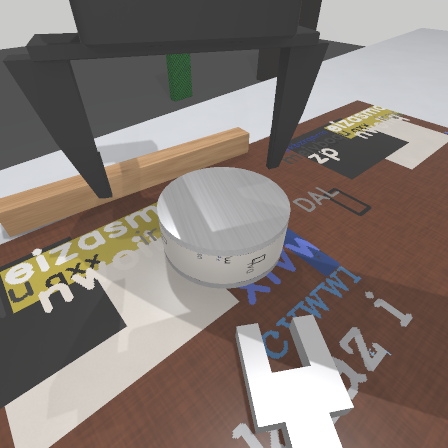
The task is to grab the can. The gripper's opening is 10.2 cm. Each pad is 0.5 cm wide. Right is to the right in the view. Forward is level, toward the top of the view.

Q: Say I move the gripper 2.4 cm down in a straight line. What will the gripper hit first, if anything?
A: The can
